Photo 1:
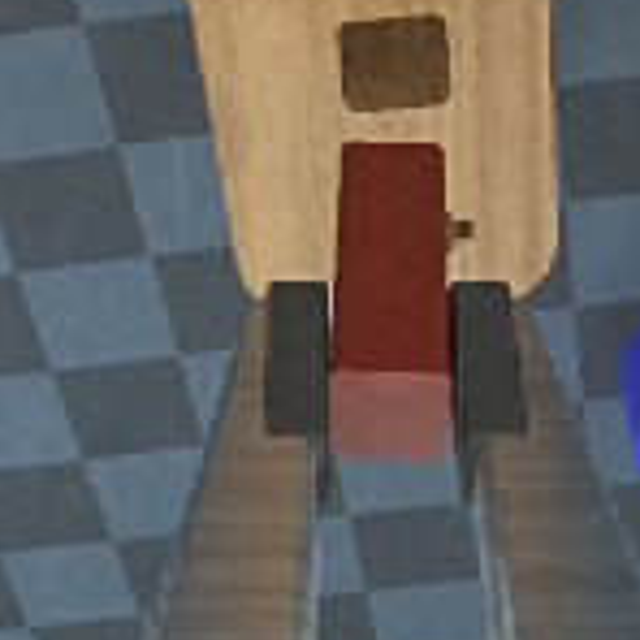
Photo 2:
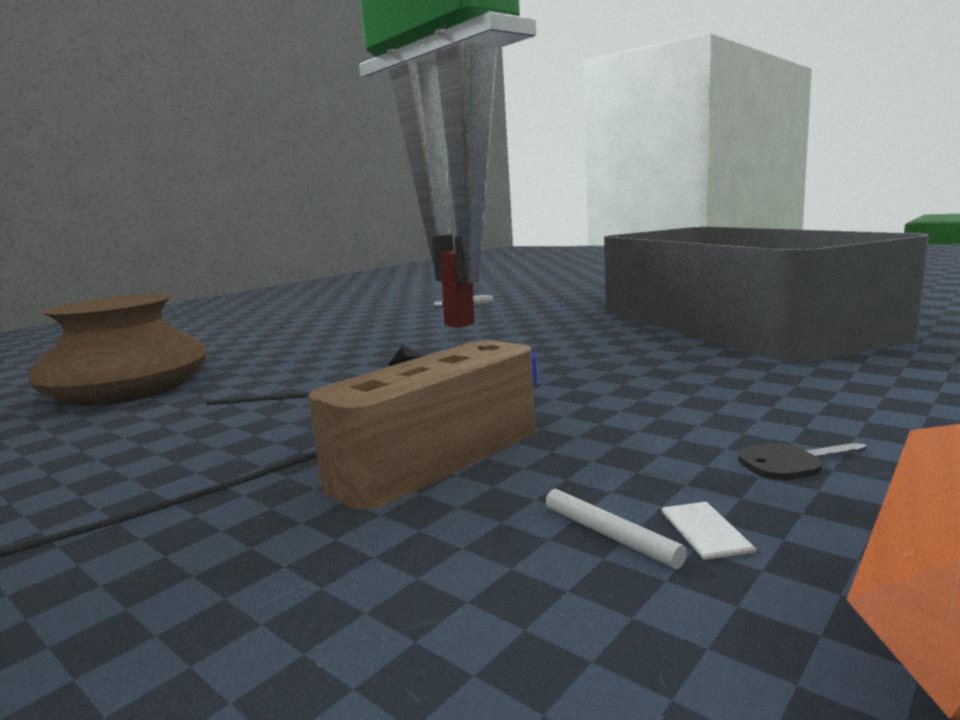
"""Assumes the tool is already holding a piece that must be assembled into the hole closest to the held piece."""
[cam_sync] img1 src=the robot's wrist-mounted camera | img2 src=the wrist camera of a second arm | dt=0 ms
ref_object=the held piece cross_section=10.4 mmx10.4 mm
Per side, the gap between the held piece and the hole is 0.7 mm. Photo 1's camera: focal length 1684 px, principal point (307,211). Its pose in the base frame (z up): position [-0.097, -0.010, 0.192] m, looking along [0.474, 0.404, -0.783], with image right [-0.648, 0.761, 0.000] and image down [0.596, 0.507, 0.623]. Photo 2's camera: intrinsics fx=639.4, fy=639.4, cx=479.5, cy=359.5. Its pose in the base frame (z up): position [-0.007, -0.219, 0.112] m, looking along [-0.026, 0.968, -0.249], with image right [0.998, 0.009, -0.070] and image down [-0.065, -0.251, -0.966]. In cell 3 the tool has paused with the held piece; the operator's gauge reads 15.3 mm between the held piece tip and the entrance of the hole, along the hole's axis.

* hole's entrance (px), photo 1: (394,64)
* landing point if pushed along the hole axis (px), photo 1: (385,97)
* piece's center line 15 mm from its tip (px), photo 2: (457,291)
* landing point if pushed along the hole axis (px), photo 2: (462,357)
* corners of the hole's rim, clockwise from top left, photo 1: (333,22), (446,12), (452,104), (344,114)
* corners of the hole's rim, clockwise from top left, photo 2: (435,360), (453,354), (472,357), (453,363)
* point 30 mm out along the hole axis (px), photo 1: (407,243)
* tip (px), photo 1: (391,183)
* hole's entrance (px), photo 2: (453,359)
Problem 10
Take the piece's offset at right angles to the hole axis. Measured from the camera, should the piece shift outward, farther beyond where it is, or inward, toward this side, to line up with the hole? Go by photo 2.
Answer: Inward
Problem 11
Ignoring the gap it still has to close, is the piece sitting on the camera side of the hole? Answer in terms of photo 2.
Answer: No
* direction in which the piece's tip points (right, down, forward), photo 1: [0.05, -0.63, 0.78]
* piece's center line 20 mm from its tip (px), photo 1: (389,317)
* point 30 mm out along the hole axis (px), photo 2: (448,293)
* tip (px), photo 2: (459,324)
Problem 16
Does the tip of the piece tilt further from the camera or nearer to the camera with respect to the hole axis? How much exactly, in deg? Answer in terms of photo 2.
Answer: 2° further
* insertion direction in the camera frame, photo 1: [0.00, -0.62, 0.78]
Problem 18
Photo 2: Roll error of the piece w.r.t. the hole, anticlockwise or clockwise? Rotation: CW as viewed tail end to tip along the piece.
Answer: clockwise
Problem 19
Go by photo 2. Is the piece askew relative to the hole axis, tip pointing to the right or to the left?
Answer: left
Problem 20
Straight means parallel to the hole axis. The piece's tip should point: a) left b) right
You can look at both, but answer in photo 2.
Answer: b
